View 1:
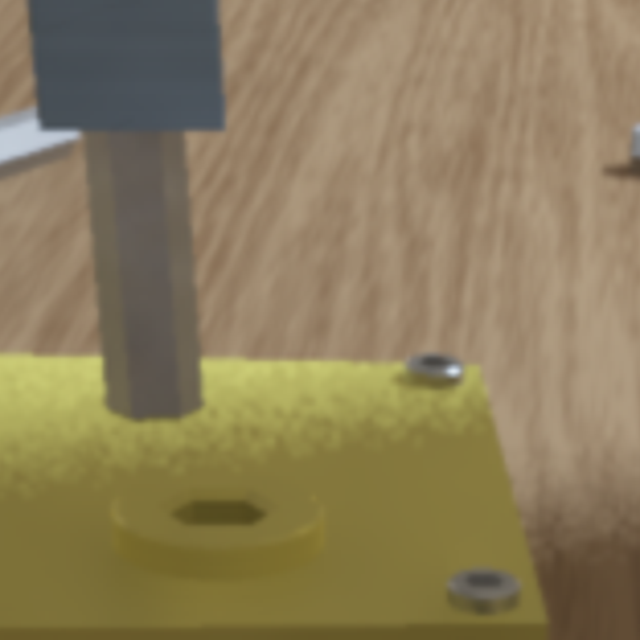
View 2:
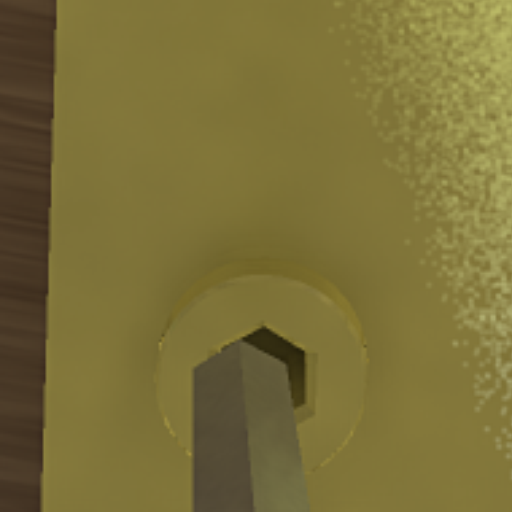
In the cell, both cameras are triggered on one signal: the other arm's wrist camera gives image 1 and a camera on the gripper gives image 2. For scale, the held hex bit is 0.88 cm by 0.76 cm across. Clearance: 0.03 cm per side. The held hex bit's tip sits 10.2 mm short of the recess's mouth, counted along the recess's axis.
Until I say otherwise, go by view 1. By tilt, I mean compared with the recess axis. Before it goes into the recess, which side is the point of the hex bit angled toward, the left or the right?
It's angled toward the right.

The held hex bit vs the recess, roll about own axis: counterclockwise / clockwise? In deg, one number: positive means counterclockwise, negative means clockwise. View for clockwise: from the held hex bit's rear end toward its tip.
2

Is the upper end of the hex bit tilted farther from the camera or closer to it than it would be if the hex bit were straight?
farther

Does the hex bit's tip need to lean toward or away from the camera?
It needs to lean away from the camera.
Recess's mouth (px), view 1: (218, 506)
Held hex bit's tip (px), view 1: (155, 412)
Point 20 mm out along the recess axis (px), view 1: (213, 308)
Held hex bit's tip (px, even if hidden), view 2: (239, 389)
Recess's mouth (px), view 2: (261, 382)
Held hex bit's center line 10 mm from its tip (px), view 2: (245, 466)
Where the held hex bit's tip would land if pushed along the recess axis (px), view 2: (245, 323)
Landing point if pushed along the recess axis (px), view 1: (159, 513)

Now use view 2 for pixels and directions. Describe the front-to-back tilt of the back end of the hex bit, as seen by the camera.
Leaning toward the camera

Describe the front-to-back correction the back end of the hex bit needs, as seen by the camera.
Leaning away from the camera
